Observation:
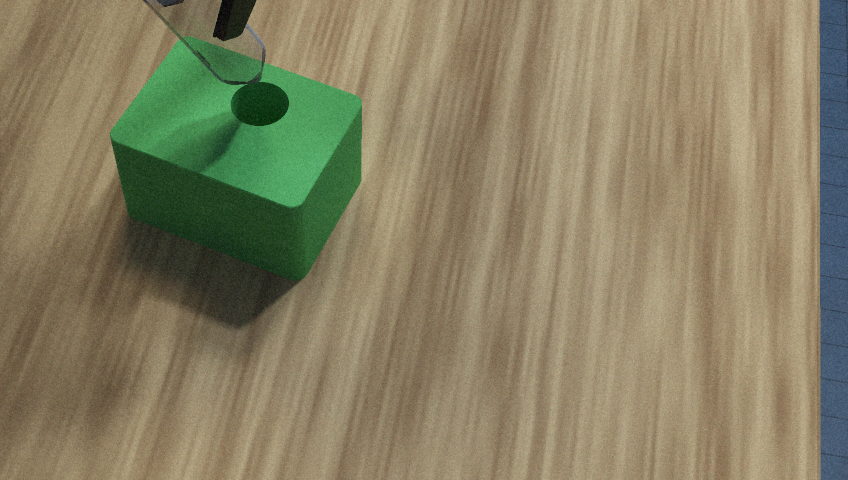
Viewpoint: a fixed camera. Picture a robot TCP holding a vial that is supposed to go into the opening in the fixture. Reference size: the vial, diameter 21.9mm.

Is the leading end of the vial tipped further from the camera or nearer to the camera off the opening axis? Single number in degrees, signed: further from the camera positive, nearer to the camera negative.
18

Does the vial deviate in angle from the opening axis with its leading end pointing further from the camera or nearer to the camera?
further

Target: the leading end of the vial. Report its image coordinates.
[255, 76]

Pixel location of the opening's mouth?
[259, 103]

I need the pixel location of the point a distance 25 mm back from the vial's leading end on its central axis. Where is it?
[232, 51]

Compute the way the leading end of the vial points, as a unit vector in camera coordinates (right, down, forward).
[0.21, 0.25, 0.94]

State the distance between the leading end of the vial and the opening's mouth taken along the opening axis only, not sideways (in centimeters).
1.4

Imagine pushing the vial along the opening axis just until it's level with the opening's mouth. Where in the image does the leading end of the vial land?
[257, 101]

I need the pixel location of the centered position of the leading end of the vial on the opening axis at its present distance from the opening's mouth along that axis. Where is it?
[257, 79]

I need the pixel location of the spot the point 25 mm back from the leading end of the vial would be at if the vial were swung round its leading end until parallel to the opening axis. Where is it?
[251, 31]
